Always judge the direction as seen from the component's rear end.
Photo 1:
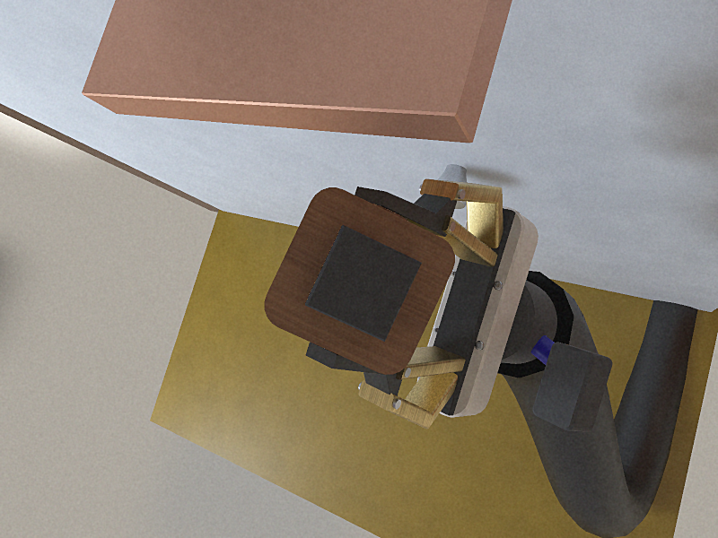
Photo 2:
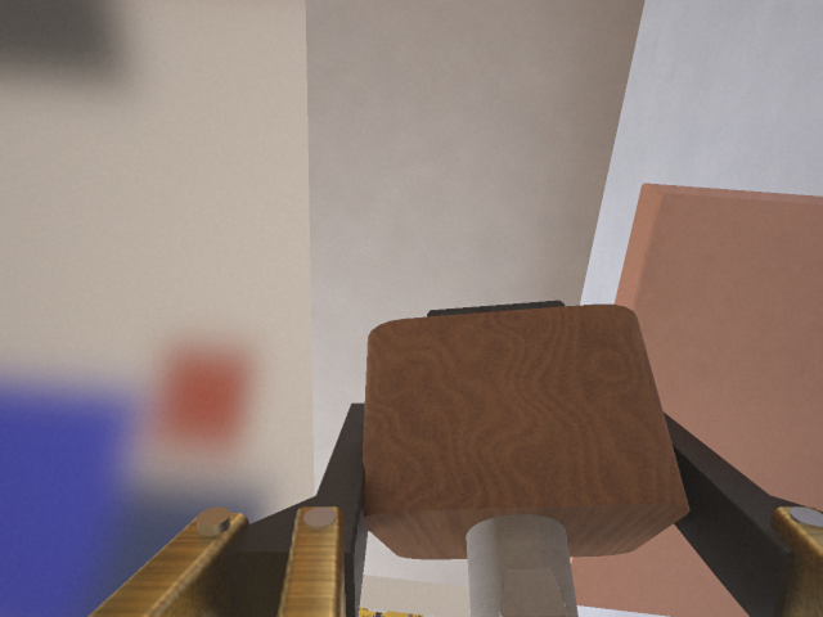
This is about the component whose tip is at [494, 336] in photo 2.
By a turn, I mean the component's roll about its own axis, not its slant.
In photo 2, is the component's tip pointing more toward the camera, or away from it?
away
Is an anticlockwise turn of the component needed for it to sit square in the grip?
no
